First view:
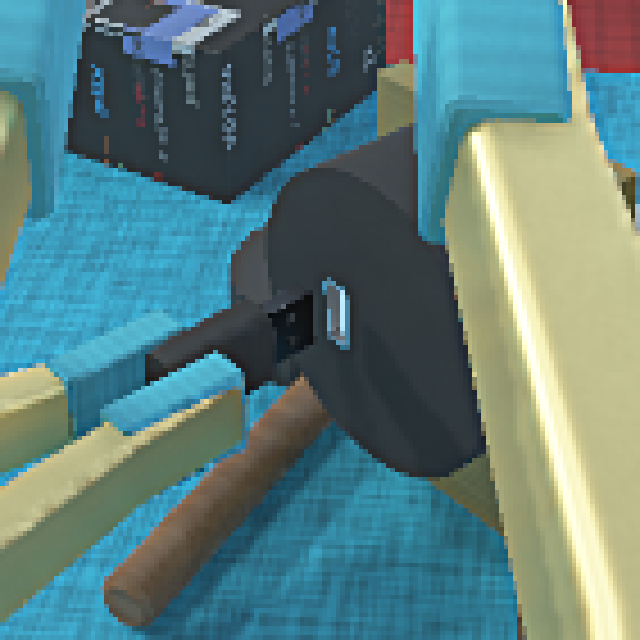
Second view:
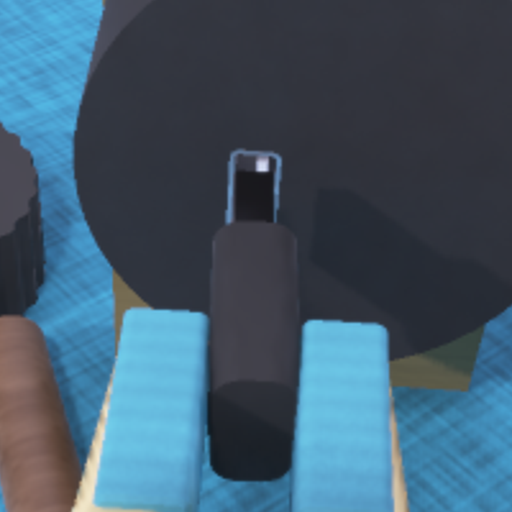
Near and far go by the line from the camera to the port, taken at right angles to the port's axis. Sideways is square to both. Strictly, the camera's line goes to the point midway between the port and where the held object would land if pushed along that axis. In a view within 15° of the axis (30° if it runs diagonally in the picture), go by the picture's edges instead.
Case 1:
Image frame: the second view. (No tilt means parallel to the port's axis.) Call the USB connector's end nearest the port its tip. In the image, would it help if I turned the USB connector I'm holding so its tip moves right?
Yes
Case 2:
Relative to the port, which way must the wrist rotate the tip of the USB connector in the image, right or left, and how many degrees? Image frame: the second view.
Right, 3 degrees
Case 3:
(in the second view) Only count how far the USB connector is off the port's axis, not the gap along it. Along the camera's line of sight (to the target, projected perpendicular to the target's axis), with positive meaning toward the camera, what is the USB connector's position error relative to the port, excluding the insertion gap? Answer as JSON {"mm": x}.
{"mm": 3.8}
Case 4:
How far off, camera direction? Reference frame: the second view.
3.8 mm too close to the camera.
